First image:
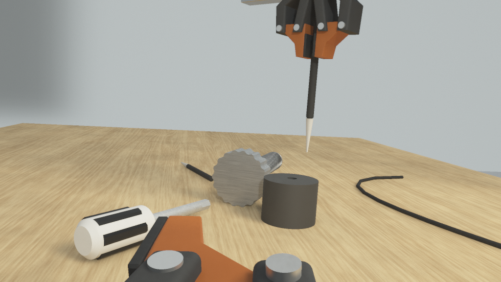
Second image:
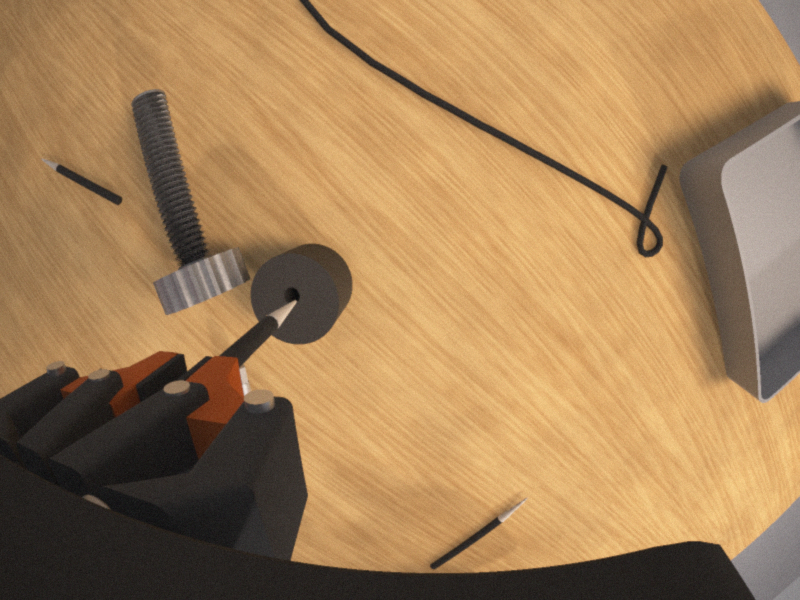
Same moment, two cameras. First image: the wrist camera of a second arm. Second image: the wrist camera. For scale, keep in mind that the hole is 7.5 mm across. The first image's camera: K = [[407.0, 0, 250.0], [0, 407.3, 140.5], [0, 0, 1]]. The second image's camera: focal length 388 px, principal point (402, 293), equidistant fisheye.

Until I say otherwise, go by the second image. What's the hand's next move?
Shift the held part 9 mm left and 4 mm down in the image. Then push it straight in.
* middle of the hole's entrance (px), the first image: (292, 178)
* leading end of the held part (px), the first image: (306, 152)
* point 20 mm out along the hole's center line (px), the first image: (293, 152)
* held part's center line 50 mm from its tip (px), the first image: (312, 85)
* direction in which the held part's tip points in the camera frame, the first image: [-0.07, 0.99, 0.12]
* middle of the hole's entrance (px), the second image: (291, 295)
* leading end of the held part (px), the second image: (295, 301)
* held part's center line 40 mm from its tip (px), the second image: (253, 339)
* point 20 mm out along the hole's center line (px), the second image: (275, 309)
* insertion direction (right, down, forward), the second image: [0.06, -0.25, 0.97]
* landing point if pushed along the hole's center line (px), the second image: (310, 288)
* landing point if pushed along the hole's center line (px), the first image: (304, 179)
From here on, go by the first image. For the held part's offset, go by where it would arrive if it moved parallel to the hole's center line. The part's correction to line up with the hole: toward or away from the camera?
Away
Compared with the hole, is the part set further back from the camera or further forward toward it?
Further forward
